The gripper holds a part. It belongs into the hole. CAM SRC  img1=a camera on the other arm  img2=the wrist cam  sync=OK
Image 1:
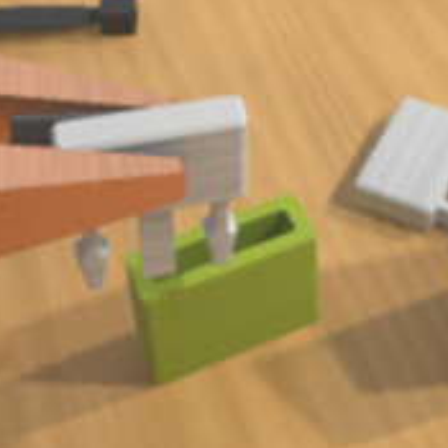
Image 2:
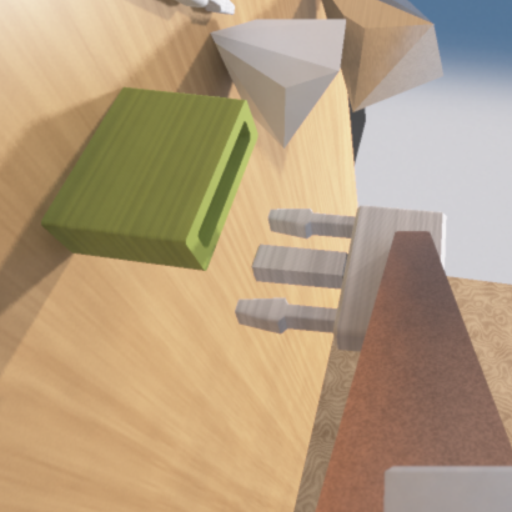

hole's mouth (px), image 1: [221, 245]
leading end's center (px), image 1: [157, 266]
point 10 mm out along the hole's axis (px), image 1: [219, 217]
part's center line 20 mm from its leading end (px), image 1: [154, 206]
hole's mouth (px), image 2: [226, 181]
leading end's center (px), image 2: [256, 262]
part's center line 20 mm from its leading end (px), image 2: [336, 270]
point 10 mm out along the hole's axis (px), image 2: [265, 186]
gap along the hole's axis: 11.2 mm
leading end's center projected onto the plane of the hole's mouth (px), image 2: [212, 256]
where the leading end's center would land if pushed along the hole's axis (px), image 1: [162, 297]
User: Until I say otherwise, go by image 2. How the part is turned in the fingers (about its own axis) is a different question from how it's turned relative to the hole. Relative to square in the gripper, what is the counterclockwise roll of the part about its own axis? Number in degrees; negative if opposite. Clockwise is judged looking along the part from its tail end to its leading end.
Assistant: 5.5
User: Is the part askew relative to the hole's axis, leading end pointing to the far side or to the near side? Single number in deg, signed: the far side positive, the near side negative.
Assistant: -2.2
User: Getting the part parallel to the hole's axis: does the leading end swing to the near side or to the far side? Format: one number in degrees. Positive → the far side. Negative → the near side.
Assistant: 2.2
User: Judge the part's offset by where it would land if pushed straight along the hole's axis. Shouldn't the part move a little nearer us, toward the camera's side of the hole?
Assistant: No
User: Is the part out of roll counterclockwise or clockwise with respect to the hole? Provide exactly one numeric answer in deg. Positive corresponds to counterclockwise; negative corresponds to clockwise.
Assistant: -10.3
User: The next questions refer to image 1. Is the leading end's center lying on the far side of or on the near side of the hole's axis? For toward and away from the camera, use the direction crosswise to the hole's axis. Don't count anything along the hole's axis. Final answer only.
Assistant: near side
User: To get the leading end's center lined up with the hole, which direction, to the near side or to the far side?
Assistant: far side
